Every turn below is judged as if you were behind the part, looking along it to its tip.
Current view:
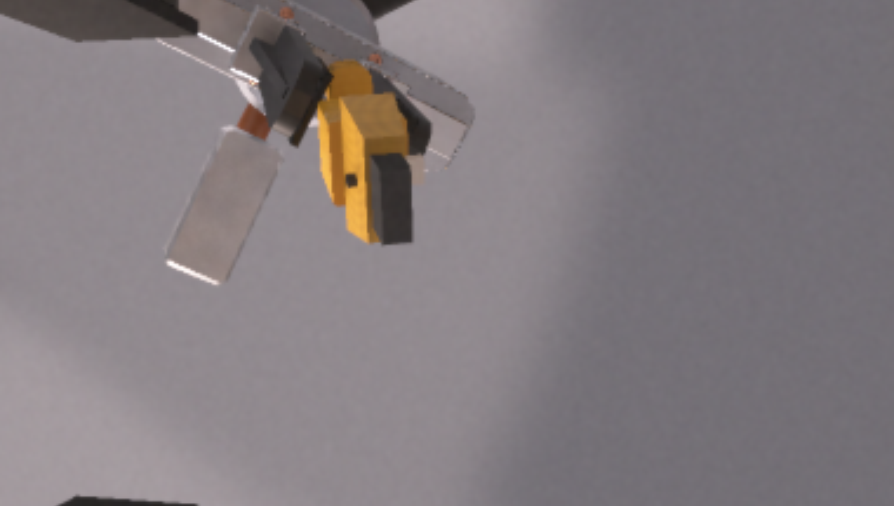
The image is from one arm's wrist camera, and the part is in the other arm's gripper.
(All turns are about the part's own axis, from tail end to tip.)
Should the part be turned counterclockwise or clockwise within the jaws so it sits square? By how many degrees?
30 degrees counterclockwise
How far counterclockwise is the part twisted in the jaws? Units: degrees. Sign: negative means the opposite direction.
-30
